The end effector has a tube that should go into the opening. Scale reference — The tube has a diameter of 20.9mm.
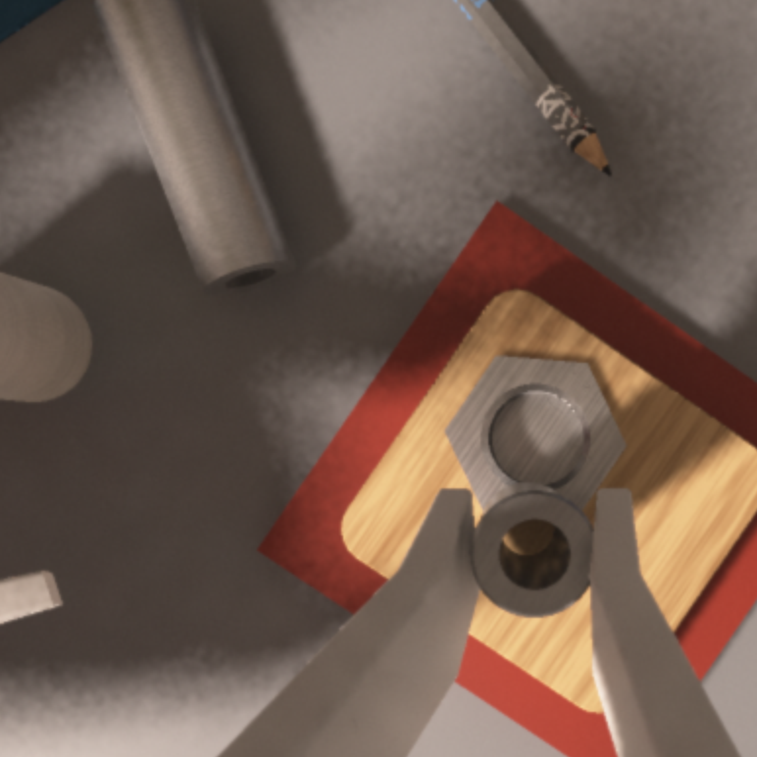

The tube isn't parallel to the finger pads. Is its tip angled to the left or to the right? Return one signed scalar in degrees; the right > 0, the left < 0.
-8

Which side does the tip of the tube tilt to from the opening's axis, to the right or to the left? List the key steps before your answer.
Tip at (527, 529)
50 mm back along its center line: (532, 546)
If it were straight, that would be at (510, 547)
The difference has a component of 22.6 px to the right
At about 5.7 px/mm, that's 22.6 / 5.7 = 4.0 mm
Its back end leans asin(4.0 / 50) = 5° that way, so its tip points to the left
So: Left

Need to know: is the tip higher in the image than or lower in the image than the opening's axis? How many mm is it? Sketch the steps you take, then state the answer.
Tip at (527, 529), opening at (535, 438)
Gap along the axis ≈ 2.1 mm
Pushed straight in, it lands at (528, 528)
Its miss has a component of 90.1 px toward the bottom of the picture
Scale that way ≈ 4.5 px/mm
Offset = 90.1 / 4.5 = 20.0 mm
So: Lower, 20.0 mm
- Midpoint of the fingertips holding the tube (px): (537, 541)
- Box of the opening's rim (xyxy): [487, 390, 583, 486]
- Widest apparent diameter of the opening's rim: 96 px
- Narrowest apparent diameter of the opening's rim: 95 px
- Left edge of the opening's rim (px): (487, 438)
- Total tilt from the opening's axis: 5°
